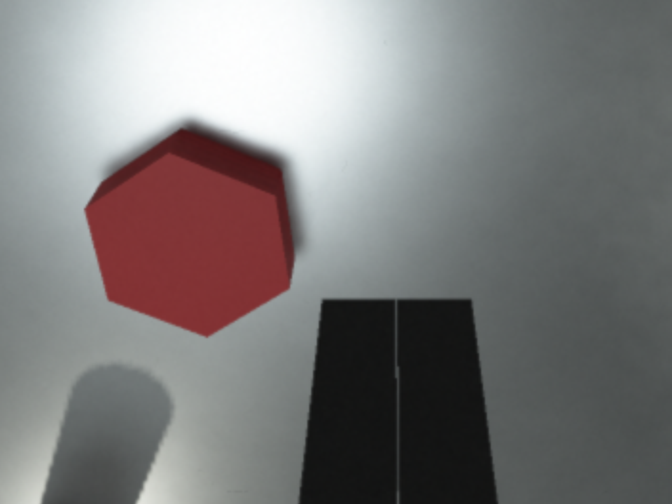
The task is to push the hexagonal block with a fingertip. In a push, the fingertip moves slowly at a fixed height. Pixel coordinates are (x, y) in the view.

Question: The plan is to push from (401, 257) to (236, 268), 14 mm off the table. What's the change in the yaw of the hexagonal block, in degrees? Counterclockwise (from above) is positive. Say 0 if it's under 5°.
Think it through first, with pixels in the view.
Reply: In the view, it goes mostly left.
The center of mass is at (194, 235).
The push's line passes below the center of mass.
Pushing left, below the center of mass, turns it clockwise.
Answer: -15
